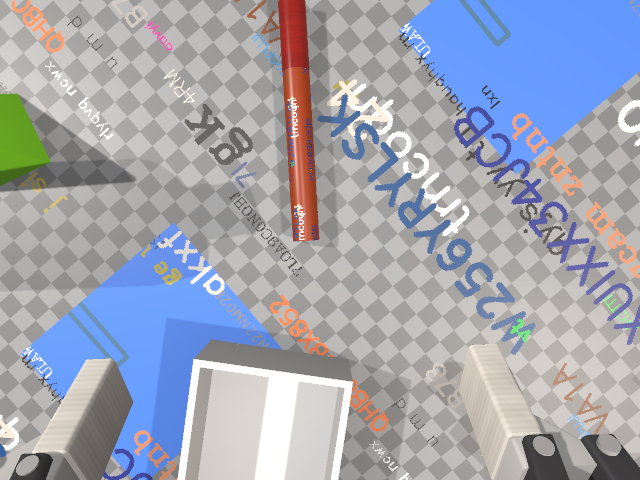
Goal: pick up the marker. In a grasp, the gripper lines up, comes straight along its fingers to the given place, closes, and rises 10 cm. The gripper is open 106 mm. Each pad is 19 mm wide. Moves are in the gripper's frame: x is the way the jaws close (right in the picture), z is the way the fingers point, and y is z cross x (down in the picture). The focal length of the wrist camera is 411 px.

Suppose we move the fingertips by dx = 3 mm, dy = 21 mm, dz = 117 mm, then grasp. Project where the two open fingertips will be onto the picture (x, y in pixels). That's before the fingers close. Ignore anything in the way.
(217, 237) and (399, 230)

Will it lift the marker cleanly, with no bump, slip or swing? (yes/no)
no
